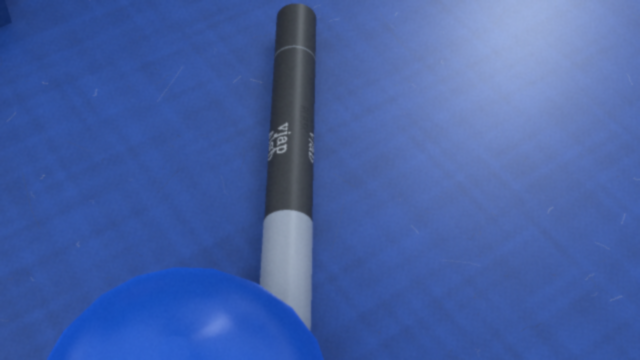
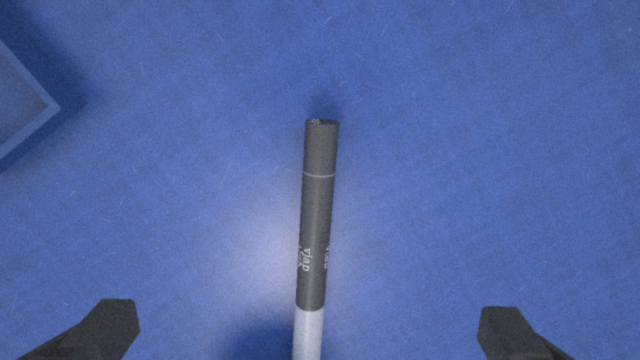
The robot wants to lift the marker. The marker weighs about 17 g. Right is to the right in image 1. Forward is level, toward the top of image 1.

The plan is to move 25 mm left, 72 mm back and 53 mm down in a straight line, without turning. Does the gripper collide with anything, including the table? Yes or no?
No
